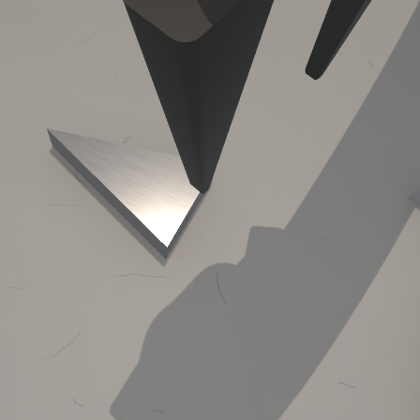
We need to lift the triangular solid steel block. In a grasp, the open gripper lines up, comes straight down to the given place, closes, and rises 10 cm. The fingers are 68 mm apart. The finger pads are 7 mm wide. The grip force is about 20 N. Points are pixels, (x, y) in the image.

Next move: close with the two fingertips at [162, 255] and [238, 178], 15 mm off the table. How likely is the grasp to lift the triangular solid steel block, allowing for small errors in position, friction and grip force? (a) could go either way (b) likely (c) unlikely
c
